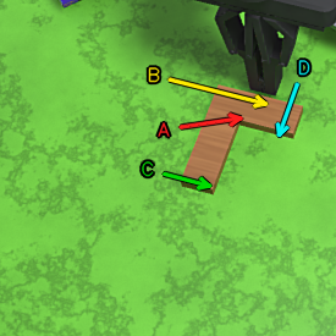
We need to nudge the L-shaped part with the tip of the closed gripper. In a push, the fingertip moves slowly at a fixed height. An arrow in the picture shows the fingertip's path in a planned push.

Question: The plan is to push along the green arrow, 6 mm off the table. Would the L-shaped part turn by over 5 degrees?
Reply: Yes.
